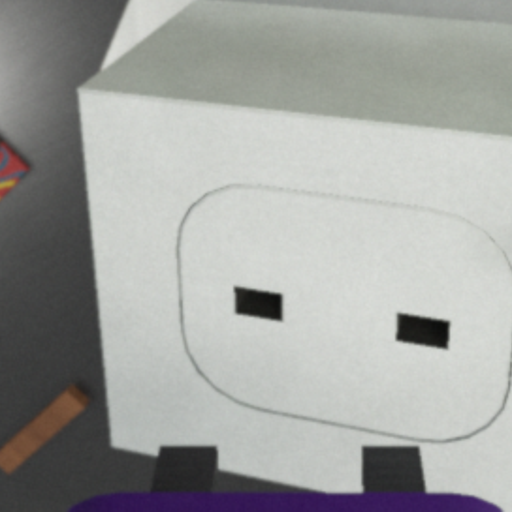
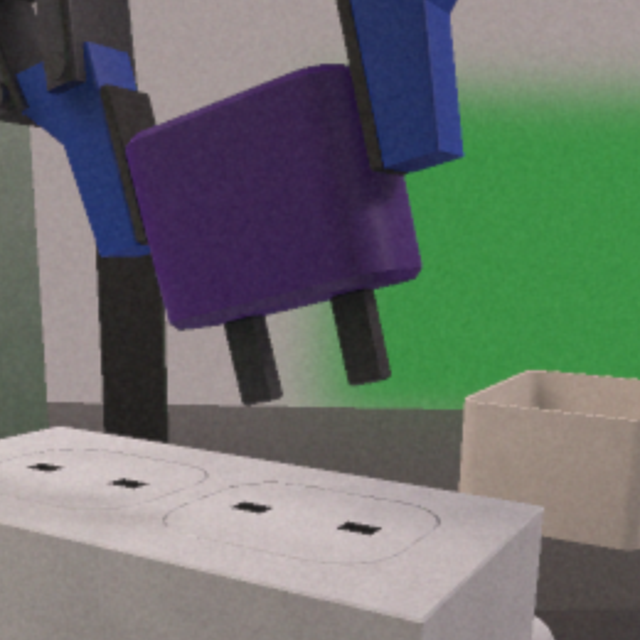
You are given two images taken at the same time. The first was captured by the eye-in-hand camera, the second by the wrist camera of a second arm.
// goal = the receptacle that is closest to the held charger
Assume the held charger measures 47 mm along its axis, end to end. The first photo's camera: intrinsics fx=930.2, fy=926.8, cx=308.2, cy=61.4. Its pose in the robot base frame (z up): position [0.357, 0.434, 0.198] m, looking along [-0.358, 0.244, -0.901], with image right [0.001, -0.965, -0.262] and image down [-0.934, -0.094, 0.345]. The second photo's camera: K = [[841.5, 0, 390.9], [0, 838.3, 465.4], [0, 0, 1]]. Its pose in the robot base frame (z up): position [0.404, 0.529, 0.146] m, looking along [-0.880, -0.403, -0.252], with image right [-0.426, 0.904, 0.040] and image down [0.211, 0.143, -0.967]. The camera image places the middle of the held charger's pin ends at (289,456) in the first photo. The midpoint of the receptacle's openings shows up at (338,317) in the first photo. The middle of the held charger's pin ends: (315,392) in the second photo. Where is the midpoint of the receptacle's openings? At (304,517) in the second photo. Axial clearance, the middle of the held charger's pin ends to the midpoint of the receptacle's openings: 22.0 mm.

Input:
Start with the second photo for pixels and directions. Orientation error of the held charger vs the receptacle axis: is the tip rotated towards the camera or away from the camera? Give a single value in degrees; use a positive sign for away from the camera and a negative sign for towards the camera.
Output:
-7
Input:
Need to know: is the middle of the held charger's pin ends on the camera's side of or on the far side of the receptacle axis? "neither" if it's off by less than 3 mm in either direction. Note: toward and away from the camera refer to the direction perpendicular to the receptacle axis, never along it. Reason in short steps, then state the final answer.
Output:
The second photo: tip at (315,392), receptacle at (304,517)
The first photo: tip at (289,456), receptacle at (338,317)
Let g be the gap along the axis, d the offset away from the second photo's camera, and s the offset to the right in the second photo
s ≈ 1.6 mm
In the second photo it looks 21.6 mm out along the axis: 0.95 g + 0.31 d = 21.6
In the first photo it looks 0.6 mm across the axis (right is positive): 0.73 d - 0.68 s = 0.6
Solving: g = 22.0 mm, d = 2.3 mm
Answer: neither
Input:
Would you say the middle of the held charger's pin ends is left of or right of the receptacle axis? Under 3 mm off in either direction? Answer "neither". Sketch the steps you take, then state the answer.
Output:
Tip at (315,392), receptacle at (304,517)
Gap along the axis ≈ 22.0 mm
Pushed straight in, it lands at (313,513)
Its miss has a component of 9.0 px right
Scale that way ≈ 5.64 px/mm
Offset = 9.0 / 5.64 = 1.6 mm
Answer: neither
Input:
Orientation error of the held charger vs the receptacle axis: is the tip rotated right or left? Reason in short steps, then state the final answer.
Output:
Tip at (315,392)
30 mm back along its center line: (275,217)
If it were straight, that would be at (318,212)
The difference has a component of 42.9 px left
At about 6.08 px/mm, that's 42.9 / 6.08 = 7.1 mm
Its tail end leans asin(7.1 / 30) = 14° that way, so its tip points right
Answer: Right
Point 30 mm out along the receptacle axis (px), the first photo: (269,492)
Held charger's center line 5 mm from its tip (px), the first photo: (289,491)
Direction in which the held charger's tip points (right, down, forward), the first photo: [0.00, -0.34, 0.94]
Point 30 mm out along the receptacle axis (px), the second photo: (306,348)
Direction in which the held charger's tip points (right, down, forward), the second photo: [0.21, 0.97, 0.15]
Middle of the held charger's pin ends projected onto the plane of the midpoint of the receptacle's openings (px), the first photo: (336,334)
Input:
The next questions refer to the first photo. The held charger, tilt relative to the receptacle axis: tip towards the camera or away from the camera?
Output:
Away
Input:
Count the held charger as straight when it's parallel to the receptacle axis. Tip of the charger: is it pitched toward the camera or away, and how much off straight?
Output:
Away, 6°
